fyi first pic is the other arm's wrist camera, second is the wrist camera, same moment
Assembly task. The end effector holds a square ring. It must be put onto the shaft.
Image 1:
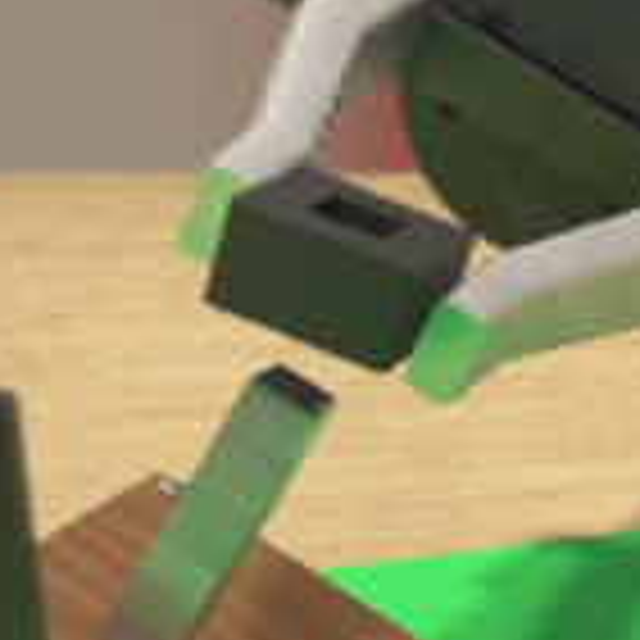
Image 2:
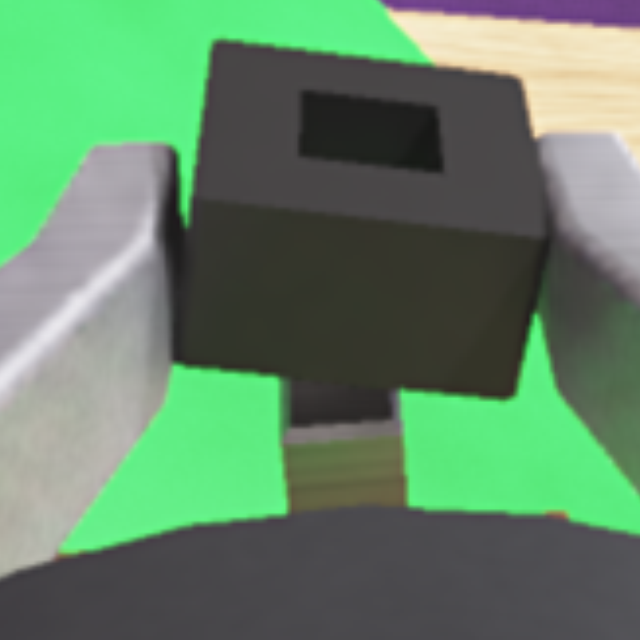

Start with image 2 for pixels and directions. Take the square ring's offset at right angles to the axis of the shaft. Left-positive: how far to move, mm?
1.1 mm
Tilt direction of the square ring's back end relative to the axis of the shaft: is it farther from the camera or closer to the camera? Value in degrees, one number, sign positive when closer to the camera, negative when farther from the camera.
-6
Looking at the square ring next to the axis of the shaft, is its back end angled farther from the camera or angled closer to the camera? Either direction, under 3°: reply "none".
farther
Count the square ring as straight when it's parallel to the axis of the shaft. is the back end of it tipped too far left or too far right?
right
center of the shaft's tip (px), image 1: (297, 384)
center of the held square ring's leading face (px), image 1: (329, 316)
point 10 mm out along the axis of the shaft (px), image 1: (333, 325)
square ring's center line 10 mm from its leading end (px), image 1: (349, 250)
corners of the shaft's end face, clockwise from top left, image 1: (261, 373), (281, 362), (333, 395), (314, 408)
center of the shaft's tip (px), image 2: (339, 389)
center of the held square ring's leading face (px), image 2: (344, 289)
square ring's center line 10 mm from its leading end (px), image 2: (361, 185)
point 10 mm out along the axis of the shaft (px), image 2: (331, 298)
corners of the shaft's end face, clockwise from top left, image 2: (287, 359), (387, 350), (393, 420), (289, 428)
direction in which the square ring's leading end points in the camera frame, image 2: [-0.15, 0.90, 0.42]
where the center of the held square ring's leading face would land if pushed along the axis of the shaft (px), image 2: (352, 388)
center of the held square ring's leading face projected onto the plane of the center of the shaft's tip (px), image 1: (291, 380)
